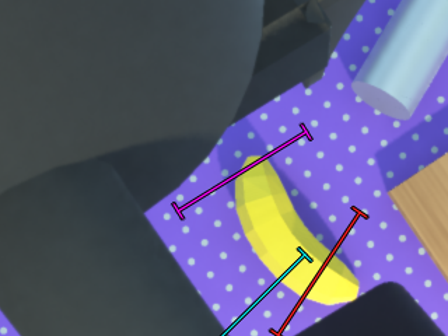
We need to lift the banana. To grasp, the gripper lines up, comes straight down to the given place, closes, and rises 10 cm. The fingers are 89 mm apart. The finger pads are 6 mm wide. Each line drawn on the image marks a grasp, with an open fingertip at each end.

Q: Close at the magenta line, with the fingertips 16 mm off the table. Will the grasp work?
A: No.
